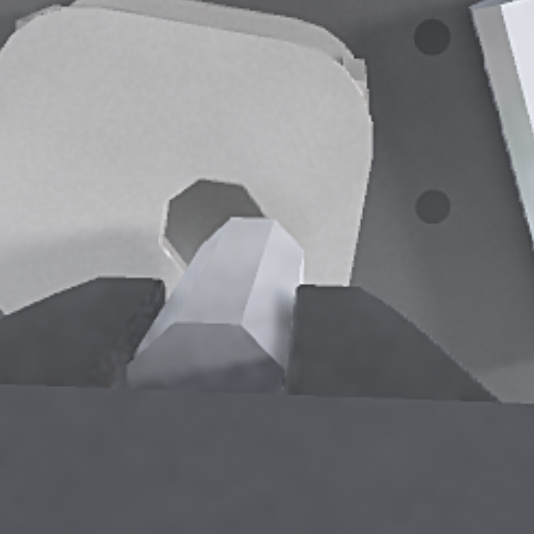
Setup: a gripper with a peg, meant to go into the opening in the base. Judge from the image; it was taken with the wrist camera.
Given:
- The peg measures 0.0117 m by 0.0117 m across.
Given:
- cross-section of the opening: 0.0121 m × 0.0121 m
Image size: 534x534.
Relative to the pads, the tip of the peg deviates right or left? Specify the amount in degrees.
0°
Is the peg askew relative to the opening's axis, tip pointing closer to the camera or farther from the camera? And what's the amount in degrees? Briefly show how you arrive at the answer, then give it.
If it were straight, the peg would be seen about 17° from end-on
It's seen about 11° from end-on
Its tail end leans 17 - 11 = 6° closer to the camera, so its tip points farther from the camera
Answer: farther, 6°
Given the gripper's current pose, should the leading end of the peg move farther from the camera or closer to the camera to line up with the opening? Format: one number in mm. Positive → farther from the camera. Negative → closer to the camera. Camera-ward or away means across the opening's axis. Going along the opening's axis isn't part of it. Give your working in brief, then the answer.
Tip at [251, 268], opening at [213, 231]
Gap along the axis ≈ 9.1 mm
Pushed straight in, it lands at [256, 247]
Its miss has a component of 2.7 px farther from the camera
Scale that way ≈ 7.97 px/mm
Offset = 2.7 / 7.97 = 0.3 mm
Answer: -0.3
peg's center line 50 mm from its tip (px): [209, 389]
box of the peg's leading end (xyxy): [200, 217, 303, 318]
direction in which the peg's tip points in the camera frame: [-0.03, -0.18, 0.98]
